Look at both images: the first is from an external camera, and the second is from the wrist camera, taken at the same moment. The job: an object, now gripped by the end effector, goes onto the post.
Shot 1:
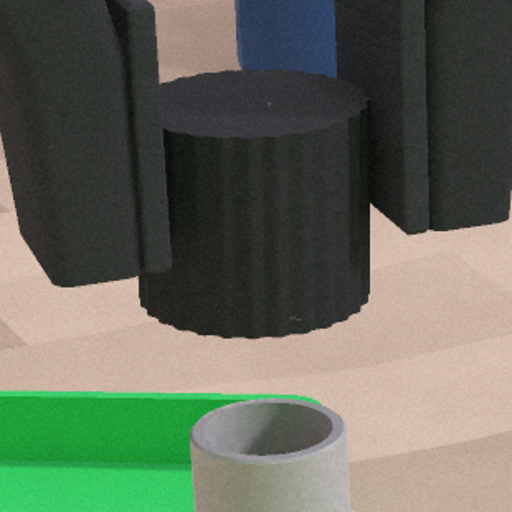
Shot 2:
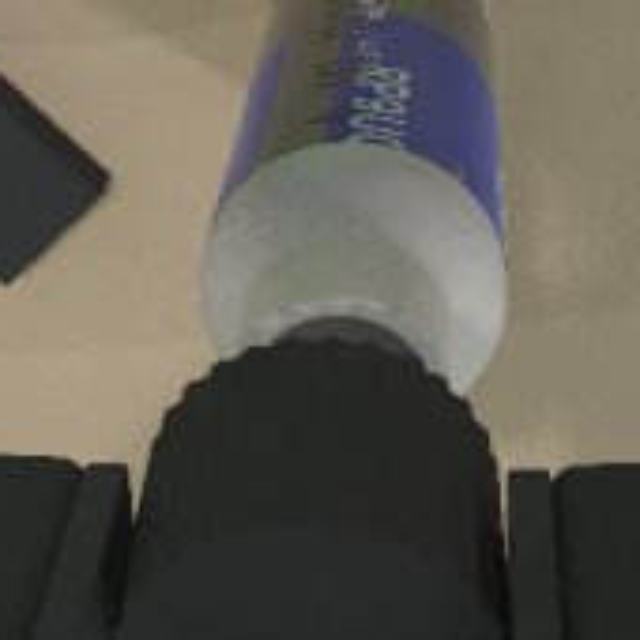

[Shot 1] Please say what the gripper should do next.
Move the object 0.7 mm right and 1.2 mm closer to the camera. Then guide it straight on.
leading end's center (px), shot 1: [253, 294]
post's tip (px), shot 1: [268, 428]
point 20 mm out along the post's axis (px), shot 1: [258, 235]
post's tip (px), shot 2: [341, 394]
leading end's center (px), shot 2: [323, 485]
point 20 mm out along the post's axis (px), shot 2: [323, 560]
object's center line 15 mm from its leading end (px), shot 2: [313, 634]
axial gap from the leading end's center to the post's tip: 13.6 mm
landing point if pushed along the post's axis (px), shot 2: [335, 378]
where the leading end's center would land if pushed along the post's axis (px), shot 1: [260, 423]
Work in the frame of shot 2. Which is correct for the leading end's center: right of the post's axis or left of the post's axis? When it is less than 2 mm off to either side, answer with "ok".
ok
